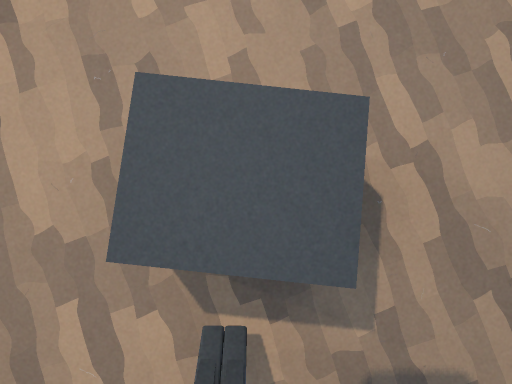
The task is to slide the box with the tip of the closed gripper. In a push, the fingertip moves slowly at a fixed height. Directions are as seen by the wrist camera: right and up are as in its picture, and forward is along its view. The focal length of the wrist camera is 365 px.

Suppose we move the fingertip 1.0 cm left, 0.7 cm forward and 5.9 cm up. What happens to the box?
It slides, and turns clockwise by about 30° (seen from above).
